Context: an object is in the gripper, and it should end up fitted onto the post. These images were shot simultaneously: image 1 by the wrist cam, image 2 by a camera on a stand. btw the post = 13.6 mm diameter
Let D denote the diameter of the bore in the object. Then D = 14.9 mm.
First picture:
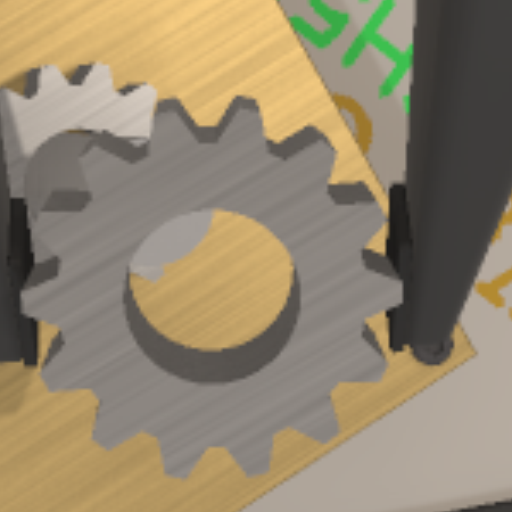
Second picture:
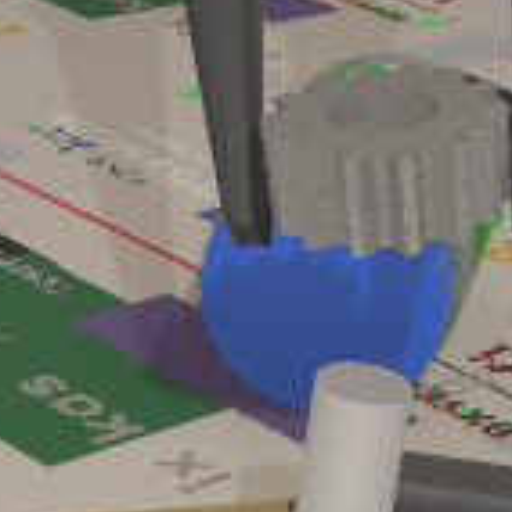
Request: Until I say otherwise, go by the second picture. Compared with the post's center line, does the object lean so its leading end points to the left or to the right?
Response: right
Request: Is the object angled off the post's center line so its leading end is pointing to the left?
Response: no
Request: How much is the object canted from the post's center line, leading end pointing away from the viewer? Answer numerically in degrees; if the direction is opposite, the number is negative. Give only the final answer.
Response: 5
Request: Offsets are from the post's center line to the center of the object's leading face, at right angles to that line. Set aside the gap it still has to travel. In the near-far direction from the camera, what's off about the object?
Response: It's too near the camera.
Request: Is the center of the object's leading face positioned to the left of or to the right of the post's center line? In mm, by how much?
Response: left, 0.4 mm
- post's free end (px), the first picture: (152, 202)
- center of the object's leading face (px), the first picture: (211, 270)
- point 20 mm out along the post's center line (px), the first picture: (193, 211)
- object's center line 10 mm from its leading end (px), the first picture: (211, 290)
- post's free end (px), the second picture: (364, 383)
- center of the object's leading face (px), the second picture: (391, 204)
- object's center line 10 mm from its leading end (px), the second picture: (385, 135)
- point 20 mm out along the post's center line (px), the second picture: (386, 250)
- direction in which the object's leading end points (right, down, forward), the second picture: [0.10, 0.88, 0.46]
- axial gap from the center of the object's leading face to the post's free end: 28.5 mm
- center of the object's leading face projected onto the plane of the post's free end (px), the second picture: (358, 397)
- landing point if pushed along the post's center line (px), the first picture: (149, 248)
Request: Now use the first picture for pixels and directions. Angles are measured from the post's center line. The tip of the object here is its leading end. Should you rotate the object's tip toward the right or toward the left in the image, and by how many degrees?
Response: Toward the left, 13°
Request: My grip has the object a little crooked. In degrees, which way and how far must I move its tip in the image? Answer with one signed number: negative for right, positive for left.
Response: 13°
